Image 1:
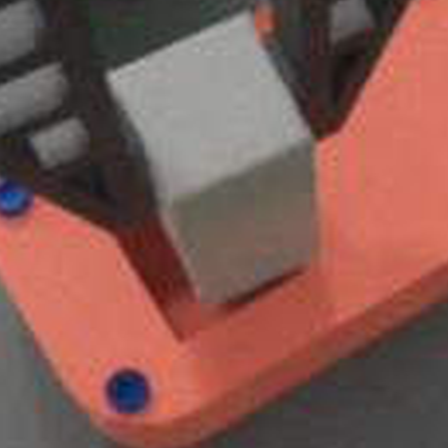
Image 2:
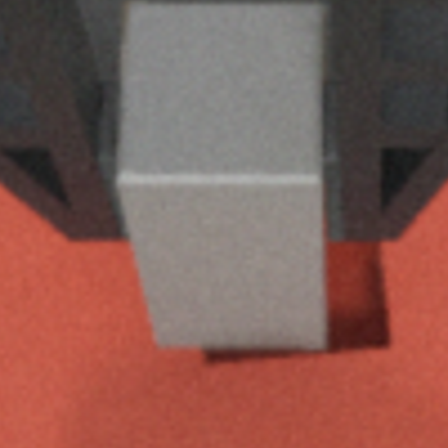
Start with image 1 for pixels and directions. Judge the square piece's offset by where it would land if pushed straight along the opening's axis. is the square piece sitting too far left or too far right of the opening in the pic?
too far right
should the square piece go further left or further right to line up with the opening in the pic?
further left
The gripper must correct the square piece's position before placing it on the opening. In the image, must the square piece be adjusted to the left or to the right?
To the left
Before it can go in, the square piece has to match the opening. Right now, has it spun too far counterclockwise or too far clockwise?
clockwise
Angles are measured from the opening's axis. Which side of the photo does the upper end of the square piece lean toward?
The left.
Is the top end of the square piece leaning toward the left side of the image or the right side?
Left side
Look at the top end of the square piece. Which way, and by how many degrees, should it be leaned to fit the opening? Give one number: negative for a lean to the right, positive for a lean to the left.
-2°
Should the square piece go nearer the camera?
Yes
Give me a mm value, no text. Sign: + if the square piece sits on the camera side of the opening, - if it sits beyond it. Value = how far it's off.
-1.6
